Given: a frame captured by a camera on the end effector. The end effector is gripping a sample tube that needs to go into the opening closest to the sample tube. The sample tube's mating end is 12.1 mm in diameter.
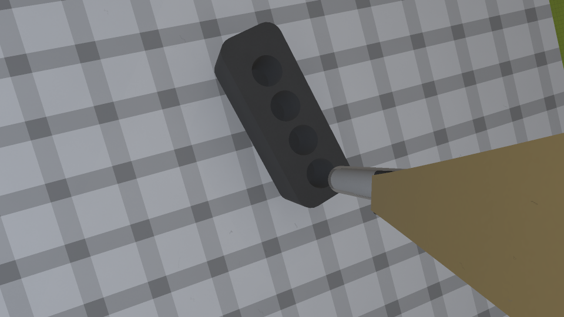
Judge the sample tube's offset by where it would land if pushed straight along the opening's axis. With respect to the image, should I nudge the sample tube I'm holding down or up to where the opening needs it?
up
